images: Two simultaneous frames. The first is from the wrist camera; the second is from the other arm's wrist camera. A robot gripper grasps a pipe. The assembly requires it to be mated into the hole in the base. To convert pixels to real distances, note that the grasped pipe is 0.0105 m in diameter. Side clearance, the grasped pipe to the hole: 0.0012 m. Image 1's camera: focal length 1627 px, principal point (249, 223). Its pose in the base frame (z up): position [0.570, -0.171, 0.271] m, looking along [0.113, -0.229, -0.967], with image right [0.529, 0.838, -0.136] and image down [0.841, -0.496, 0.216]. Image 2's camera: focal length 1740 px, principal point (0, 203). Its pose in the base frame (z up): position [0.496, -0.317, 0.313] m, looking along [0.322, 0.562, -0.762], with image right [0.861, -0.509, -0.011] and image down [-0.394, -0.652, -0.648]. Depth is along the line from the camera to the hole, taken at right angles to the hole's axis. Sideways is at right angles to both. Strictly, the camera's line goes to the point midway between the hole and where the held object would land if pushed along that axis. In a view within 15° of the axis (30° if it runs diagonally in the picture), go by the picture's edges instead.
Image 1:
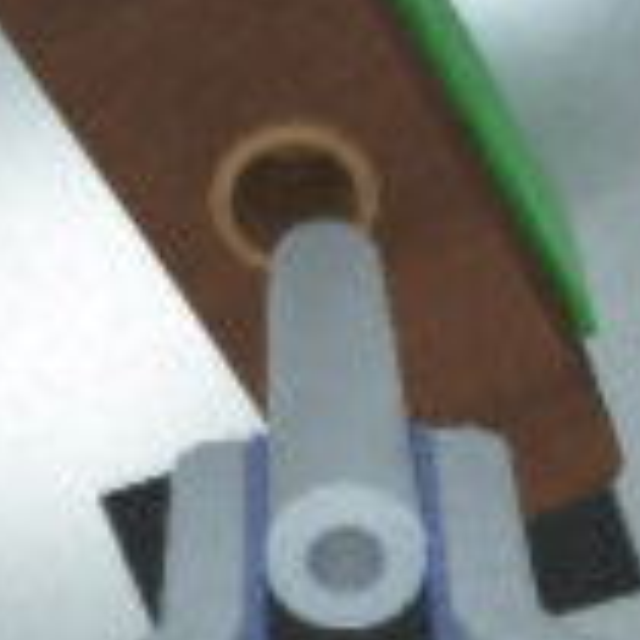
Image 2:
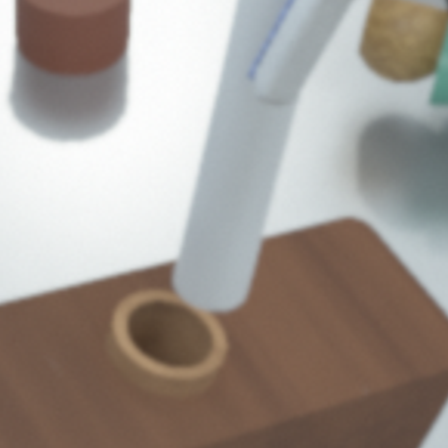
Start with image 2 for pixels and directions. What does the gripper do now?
Tilt the pipe's tail end 6° right and 2° to the far side, pivoting on its tip. Move the pipe 3 mm left and 4 mm to the near side. Then guide it straight in.
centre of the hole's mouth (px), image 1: (294, 202)
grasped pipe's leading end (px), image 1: (325, 271)
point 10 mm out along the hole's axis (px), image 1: (295, 245)
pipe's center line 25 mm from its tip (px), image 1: (332, 376)
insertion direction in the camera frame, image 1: [0.01, -0.42, 0.91]
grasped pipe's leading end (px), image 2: (210, 283)
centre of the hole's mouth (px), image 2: (170, 333)
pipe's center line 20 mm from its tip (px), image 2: (236, 177)
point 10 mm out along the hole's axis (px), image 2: (189, 285)
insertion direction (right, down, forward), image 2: [-0.21, 0.72, 0.67]
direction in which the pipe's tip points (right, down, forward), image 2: [-0.09, 0.73, 0.68]
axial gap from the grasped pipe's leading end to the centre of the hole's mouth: 8 mm
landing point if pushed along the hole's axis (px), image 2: (193, 323)
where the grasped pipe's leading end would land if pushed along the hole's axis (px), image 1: (322, 235)

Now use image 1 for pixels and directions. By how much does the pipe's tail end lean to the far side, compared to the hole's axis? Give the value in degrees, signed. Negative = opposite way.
-7

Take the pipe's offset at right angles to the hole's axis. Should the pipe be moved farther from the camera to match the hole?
No

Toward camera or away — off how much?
4 mm away from the camera.
